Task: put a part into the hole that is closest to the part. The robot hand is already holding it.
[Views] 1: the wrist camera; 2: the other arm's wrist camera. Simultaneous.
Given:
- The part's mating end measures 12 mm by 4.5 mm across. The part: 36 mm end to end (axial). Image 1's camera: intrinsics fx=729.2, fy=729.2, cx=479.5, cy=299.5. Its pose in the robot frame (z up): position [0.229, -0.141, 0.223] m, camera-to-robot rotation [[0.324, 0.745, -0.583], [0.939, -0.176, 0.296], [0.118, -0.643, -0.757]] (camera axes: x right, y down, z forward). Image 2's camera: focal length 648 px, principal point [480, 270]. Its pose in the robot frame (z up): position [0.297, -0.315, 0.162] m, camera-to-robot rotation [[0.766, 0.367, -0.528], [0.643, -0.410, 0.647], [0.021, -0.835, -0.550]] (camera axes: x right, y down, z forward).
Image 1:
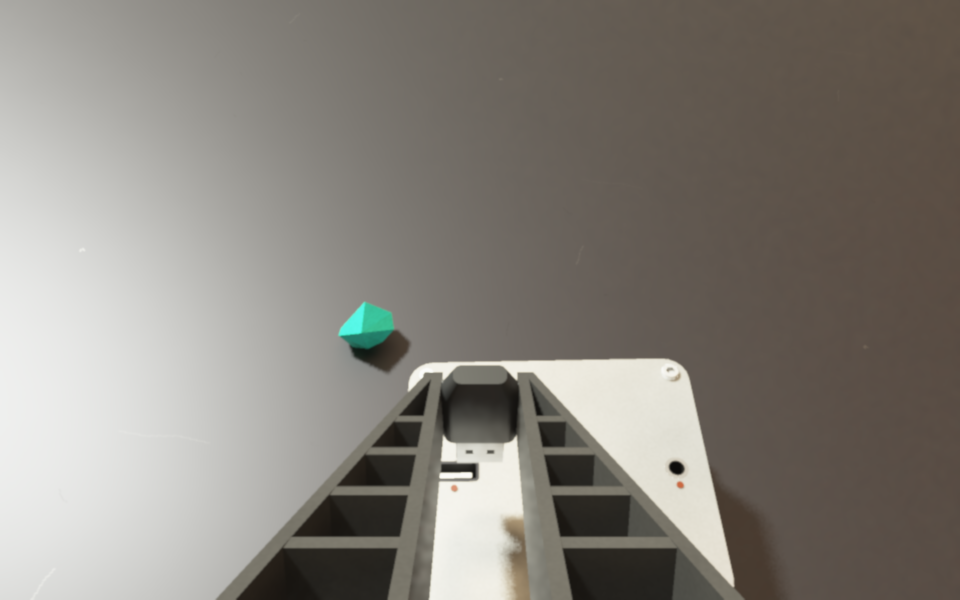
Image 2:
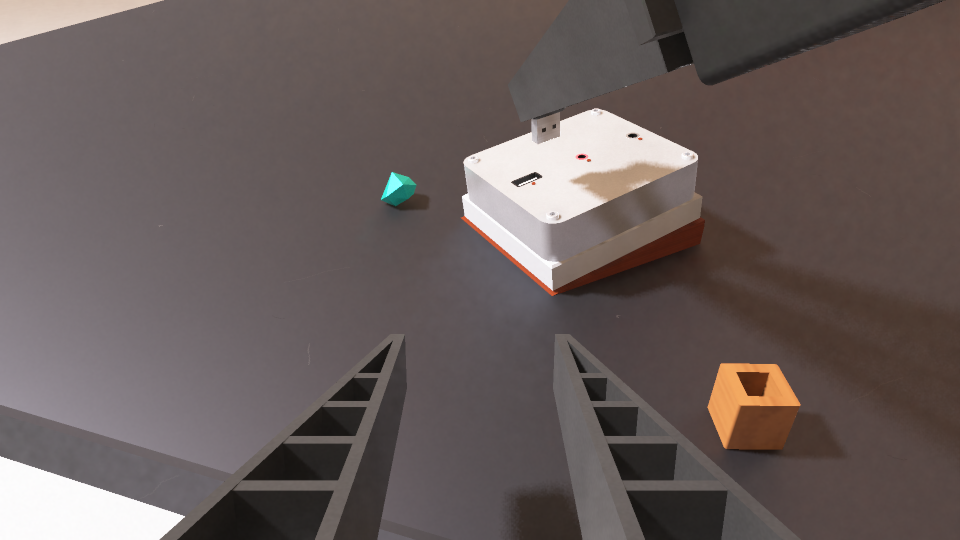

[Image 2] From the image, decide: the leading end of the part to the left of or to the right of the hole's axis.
right
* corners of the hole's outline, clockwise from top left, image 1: [433, 463], [476, 463], [476, 478], [432, 479]
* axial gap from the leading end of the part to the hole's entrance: 19.5 mm
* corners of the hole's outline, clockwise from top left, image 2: [512, 182], [535, 172], [541, 176], [518, 186]

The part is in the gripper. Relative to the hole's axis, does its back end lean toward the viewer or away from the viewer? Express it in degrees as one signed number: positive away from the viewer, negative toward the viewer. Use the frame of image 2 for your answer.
+1
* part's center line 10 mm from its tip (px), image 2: [545, 117]
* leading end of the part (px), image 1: [479, 454]
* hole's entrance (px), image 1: [454, 471]
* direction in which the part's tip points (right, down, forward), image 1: [0.00, 0.65, 0.76]
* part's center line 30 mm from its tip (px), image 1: [479, 390]
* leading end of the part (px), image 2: [546, 138]
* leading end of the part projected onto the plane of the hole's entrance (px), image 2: [548, 178]
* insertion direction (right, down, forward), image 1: [0.03, 0.65, 0.76]

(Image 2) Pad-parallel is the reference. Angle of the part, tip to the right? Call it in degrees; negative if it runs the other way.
0
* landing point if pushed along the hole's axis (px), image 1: [482, 489]
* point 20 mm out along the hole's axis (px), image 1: [450, 435]

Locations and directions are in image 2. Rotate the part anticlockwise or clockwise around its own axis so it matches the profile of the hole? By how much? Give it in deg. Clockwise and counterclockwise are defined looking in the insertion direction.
0°
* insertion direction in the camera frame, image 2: [0.11, 0.79, 0.61]
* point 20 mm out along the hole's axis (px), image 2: [523, 139]
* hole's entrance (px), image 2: [526, 179]
